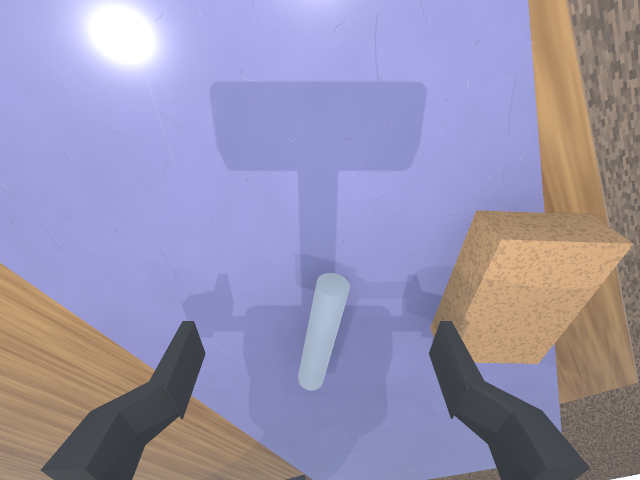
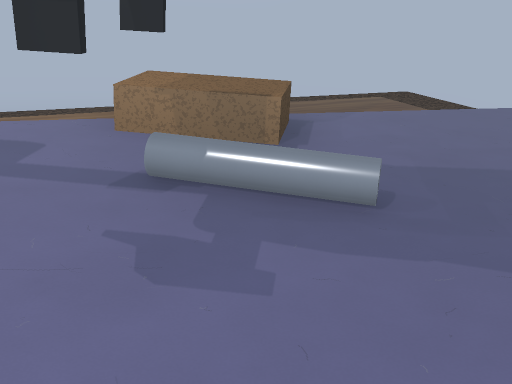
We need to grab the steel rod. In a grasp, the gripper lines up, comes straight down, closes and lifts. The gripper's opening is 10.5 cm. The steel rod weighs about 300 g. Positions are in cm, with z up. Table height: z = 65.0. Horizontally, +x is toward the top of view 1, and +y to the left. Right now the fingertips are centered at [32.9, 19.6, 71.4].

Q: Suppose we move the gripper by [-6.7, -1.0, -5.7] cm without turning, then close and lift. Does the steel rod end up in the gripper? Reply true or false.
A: true

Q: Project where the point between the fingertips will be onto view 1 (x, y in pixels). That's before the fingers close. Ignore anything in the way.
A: [331, 329]

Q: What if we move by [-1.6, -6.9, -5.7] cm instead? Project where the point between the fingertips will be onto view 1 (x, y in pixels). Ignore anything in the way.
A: [426, 278]

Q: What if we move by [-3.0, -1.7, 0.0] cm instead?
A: [351, 375]

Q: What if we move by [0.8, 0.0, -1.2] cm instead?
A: [317, 306]

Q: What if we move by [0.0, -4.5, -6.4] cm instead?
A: [390, 251]

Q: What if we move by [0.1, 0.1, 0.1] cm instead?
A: [315, 339]

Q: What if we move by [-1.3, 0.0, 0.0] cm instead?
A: [317, 355]

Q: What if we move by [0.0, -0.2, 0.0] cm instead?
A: [322, 337]
